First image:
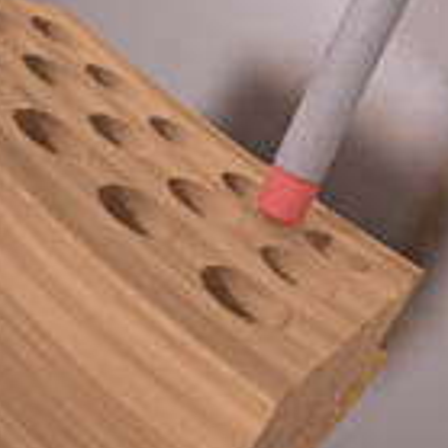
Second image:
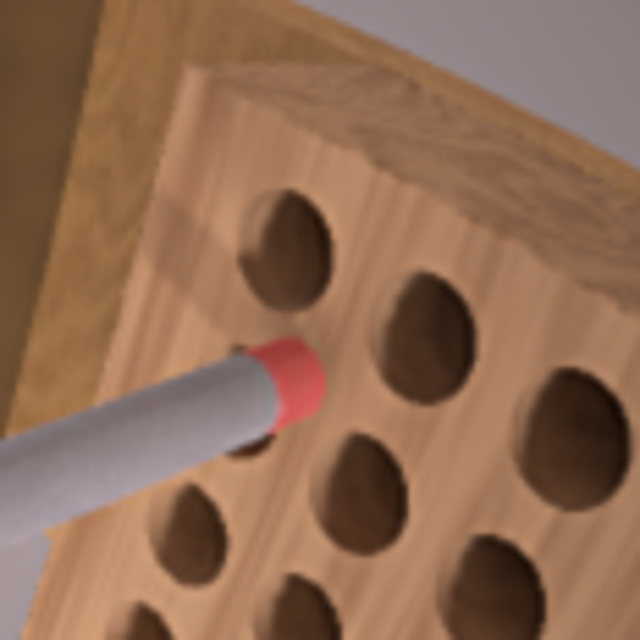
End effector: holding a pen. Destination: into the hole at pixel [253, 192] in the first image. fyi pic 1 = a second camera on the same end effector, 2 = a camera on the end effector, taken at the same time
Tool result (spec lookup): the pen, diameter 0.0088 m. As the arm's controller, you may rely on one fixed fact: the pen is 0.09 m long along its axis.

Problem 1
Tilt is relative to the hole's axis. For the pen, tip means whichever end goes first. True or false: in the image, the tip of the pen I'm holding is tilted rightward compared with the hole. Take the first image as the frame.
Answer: True
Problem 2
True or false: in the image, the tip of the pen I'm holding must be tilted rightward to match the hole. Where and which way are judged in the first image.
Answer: False
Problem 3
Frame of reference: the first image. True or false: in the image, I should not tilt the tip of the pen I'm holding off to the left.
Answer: False
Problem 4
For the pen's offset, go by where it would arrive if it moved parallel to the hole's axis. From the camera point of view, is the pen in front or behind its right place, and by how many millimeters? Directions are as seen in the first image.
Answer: In front, 9.8 mm
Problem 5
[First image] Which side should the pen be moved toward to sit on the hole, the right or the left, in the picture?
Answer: left
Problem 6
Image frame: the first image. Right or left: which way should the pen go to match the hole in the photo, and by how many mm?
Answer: Left, 5.7 mm
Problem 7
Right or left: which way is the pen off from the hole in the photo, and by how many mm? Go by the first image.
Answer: Right, 5.7 mm
